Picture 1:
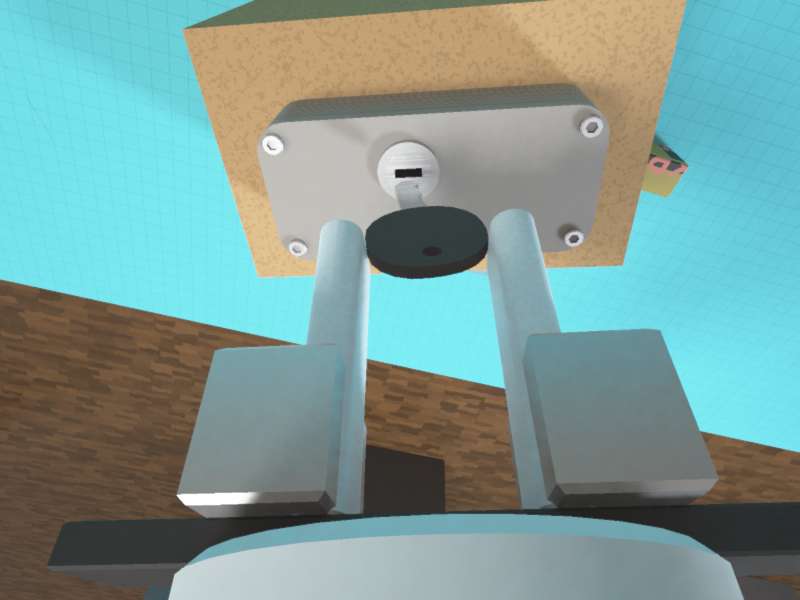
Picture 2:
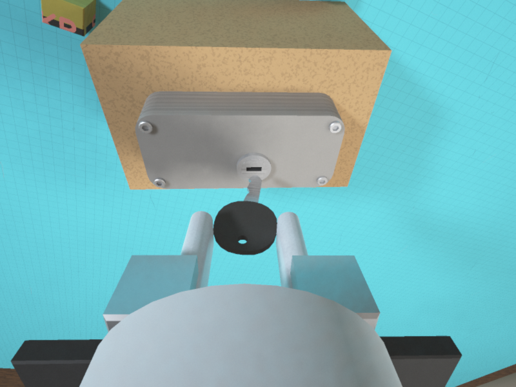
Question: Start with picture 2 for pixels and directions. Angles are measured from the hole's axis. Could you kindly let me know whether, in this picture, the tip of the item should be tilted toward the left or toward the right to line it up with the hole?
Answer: The tip should be tilted toward the left.
